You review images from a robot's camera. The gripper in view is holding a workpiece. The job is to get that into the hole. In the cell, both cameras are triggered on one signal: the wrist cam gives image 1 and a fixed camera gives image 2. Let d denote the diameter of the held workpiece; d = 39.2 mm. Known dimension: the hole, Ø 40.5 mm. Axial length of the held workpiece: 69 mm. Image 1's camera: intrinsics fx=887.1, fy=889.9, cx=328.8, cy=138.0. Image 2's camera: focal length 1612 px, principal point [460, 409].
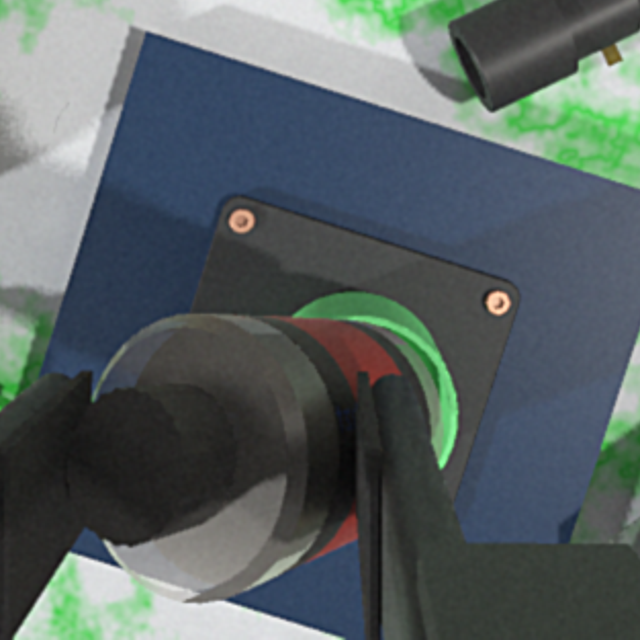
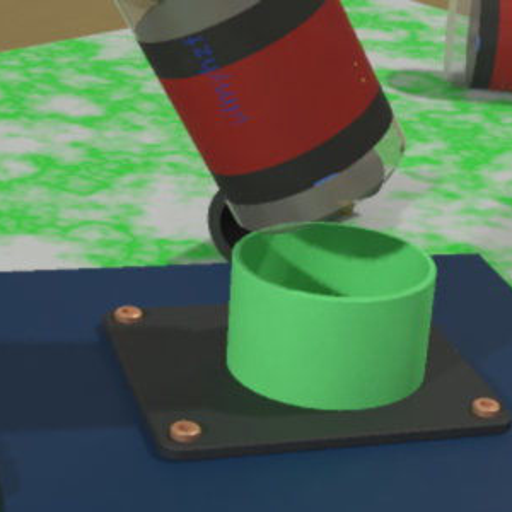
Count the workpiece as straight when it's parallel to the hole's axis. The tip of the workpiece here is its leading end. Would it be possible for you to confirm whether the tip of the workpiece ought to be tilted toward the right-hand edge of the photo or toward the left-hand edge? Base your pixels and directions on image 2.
It ought to be tilted toward the left-hand edge.
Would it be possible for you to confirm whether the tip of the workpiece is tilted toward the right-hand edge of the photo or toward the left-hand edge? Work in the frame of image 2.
It is tilted toward the right-hand edge.
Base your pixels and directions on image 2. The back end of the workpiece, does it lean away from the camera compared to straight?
No
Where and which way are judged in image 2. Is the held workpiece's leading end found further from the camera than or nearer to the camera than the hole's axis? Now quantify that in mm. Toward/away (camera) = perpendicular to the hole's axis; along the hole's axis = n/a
Further, 2.6 mm
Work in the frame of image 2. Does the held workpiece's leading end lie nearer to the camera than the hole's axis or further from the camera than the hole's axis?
Further
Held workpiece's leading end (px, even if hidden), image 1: [352, 421]
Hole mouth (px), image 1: [357, 416]
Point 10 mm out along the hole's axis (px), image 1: [358, 433]
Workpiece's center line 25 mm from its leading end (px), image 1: [290, 433]
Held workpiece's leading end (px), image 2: [324, 185]
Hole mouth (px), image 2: [335, 258]
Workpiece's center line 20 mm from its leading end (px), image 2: [281, 103]
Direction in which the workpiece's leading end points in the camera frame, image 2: [0.39, 0.76, 0.52]
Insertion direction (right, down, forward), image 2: [-0.12, 0.88, 0.45]
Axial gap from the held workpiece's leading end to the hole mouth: 15.2 mm
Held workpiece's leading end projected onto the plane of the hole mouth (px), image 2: [318, 252]
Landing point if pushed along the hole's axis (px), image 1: [351, 396]
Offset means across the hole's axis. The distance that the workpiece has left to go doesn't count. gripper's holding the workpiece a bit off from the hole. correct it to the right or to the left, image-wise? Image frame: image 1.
to the right
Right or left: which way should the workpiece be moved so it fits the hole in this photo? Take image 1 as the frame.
right
